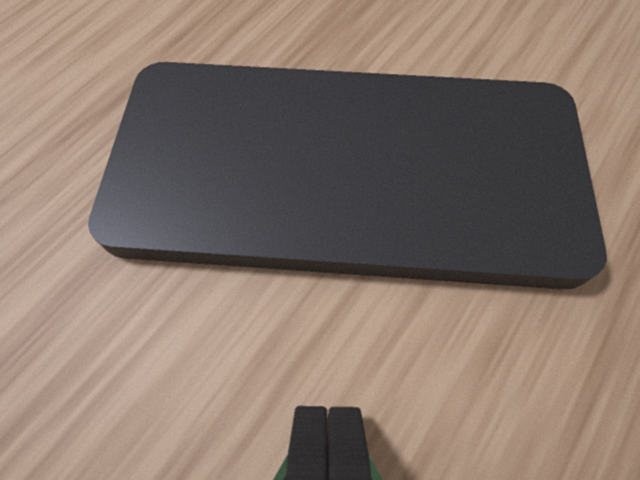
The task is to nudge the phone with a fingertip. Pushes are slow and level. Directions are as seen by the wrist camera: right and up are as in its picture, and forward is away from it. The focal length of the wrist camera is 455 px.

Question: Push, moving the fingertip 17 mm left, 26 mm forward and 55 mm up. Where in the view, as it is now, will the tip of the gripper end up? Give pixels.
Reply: [268, 200]

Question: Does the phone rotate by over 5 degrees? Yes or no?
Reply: Yes
